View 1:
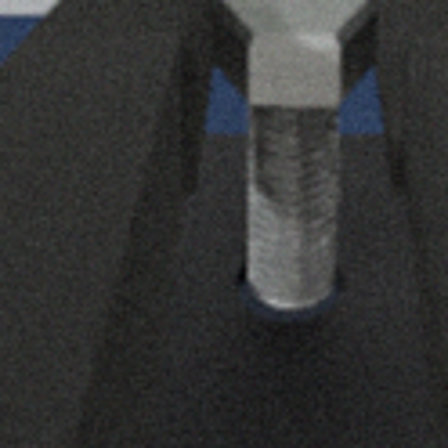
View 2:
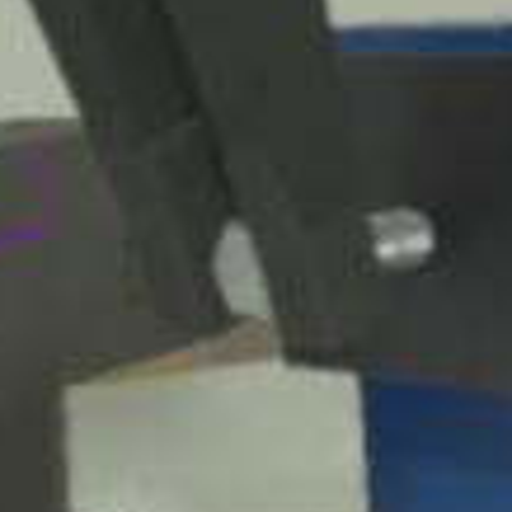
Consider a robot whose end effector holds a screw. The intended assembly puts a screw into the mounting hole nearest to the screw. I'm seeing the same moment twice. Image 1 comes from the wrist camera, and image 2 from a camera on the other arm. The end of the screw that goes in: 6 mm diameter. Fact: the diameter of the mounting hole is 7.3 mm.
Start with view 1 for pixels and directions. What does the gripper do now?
It's lined up and straight, so guide it straight in.
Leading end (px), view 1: [292, 279]
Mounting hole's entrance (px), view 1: [288, 281]
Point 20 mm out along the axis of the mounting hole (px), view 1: [288, 44]
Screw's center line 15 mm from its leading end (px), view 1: [293, 104]
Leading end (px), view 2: [413, 236]
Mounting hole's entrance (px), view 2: [416, 236]
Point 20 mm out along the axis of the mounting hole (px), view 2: [273, 263]
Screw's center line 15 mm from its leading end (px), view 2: [307, 257]
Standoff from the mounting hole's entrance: 0.0002 m
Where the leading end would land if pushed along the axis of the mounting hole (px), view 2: [414, 236]
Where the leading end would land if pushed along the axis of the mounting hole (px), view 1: [292, 281]
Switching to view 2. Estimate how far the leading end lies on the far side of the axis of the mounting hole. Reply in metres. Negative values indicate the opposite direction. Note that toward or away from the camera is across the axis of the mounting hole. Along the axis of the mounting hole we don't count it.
0.0002
